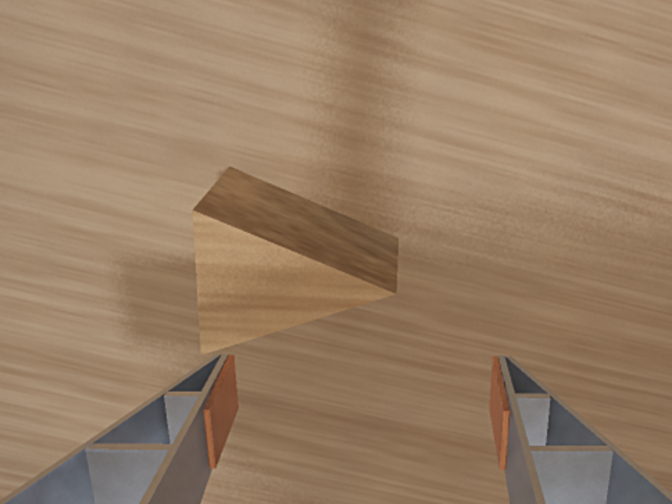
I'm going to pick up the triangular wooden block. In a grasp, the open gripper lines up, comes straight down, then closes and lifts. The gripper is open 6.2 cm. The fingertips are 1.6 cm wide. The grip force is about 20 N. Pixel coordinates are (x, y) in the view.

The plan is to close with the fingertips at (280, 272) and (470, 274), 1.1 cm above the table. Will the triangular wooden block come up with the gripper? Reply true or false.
false
